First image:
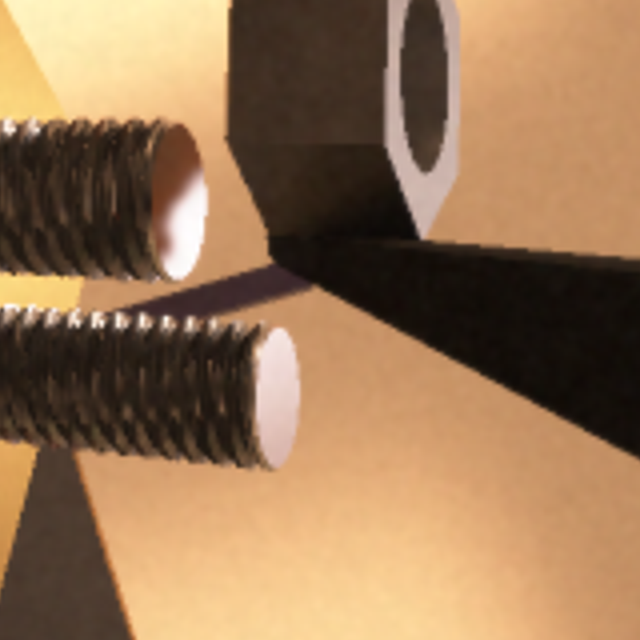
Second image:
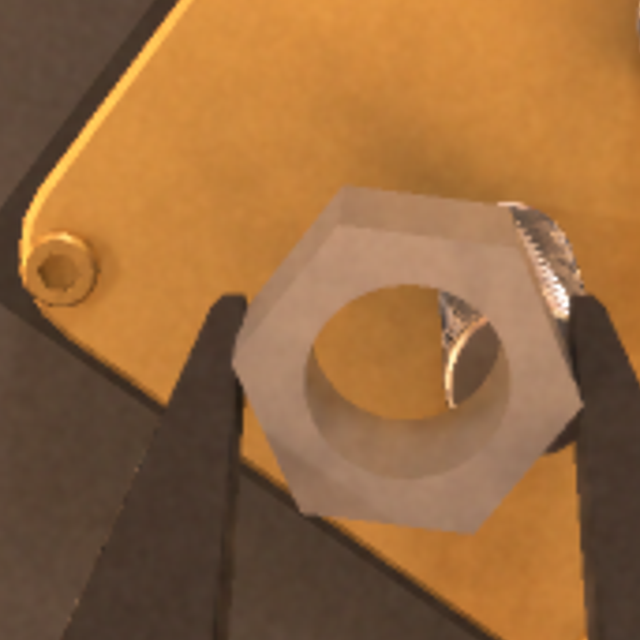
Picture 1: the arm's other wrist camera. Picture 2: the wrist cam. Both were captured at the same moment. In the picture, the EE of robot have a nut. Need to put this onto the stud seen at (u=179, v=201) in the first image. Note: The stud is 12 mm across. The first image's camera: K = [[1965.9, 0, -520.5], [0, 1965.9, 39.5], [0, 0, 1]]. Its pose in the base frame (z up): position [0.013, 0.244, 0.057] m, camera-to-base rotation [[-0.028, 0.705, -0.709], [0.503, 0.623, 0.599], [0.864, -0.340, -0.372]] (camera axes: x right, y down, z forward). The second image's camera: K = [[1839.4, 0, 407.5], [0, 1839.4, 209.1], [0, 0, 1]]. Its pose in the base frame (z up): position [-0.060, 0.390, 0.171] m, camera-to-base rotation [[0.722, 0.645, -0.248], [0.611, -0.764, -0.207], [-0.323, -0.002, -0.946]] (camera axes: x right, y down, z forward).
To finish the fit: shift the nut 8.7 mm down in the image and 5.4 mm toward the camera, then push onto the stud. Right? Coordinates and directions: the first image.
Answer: Yes. It's already straight, so go ahead.
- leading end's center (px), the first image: (270, 79)
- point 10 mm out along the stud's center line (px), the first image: (327, 205)
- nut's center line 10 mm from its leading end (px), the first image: (422, 78)
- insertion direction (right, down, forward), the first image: [-0.78, 0.02, 0.63]
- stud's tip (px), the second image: (526, 383)
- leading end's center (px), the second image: (406, 330)
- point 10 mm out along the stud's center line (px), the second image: (536, 437)
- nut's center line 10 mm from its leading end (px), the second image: (407, 382)
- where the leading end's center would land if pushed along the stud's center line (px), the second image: (406, 308)
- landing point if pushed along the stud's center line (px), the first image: (204, 80)
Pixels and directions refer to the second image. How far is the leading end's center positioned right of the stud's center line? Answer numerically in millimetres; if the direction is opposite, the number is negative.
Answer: -7.9
